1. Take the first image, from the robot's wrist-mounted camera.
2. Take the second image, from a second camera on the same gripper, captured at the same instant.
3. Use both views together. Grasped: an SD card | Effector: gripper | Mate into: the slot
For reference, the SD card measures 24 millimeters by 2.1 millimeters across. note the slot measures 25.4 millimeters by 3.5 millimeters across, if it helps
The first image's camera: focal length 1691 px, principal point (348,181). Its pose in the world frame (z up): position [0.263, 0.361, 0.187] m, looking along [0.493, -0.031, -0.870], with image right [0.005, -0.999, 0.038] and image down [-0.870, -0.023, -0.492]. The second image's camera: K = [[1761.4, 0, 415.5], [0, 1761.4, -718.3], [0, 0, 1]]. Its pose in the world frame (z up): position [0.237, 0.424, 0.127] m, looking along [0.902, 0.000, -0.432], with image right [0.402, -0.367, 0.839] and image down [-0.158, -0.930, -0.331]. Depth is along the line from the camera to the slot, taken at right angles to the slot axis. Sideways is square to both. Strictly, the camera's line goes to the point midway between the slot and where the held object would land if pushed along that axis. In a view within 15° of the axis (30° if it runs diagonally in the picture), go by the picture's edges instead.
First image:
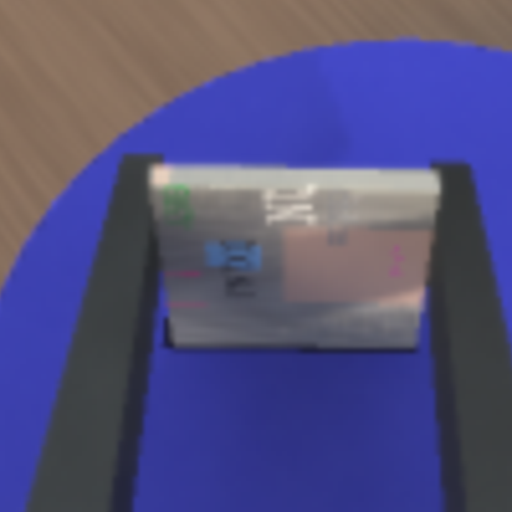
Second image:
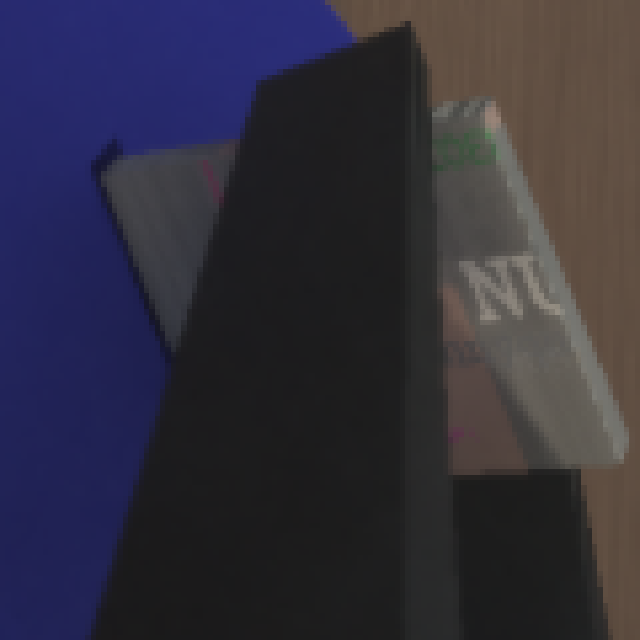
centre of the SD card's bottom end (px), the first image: (294,337)
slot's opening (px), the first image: (290,335)
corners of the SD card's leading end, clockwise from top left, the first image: (174,326), (415,330), (415,349), (173,345)
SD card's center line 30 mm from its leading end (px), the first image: (295,189)
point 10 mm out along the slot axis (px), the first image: (291,292)
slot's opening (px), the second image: (167,314)
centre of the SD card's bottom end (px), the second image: (169,322)
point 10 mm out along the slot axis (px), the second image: (278,303)
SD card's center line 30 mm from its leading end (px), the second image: (530,281)
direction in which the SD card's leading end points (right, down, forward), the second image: [-0.84, 0.34, 0.43]
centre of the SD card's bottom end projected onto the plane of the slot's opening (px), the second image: (166,322)
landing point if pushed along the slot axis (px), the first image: (294,338)

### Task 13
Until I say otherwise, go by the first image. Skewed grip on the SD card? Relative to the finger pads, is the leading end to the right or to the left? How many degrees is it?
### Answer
right, 1°

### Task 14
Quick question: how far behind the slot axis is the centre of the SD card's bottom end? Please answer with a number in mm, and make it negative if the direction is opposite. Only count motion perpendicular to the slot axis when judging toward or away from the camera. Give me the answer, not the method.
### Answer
-0.3

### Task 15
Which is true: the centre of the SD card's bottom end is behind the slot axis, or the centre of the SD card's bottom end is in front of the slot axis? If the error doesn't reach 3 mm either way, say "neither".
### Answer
neither
